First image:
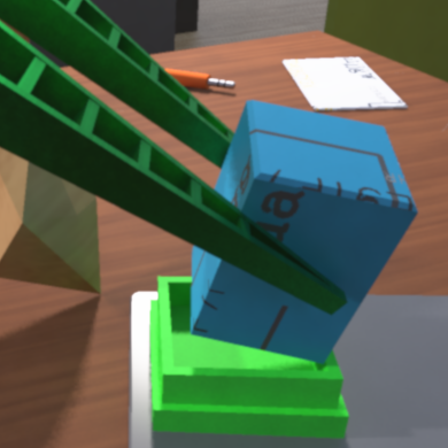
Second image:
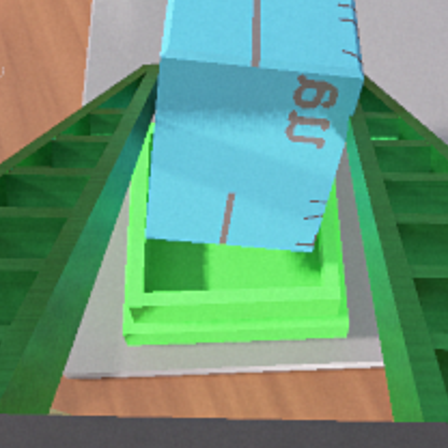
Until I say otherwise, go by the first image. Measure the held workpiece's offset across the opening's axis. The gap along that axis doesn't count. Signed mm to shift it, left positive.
2.1 mm
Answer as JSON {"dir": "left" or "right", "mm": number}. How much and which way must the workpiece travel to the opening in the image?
{"dir": "left", "mm": 2.1}
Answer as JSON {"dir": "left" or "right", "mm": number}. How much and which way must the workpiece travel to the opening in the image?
{"dir": "left", "mm": 2.1}
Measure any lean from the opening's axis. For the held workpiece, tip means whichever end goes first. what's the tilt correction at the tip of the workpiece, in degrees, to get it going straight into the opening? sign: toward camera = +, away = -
+6°
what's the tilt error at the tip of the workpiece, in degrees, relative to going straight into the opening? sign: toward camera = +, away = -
-6°
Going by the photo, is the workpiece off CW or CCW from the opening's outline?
It's off 3° CW.
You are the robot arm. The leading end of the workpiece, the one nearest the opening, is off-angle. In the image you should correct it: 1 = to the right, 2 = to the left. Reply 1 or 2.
1
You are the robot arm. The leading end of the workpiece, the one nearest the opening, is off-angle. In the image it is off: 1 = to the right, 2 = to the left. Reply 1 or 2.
2
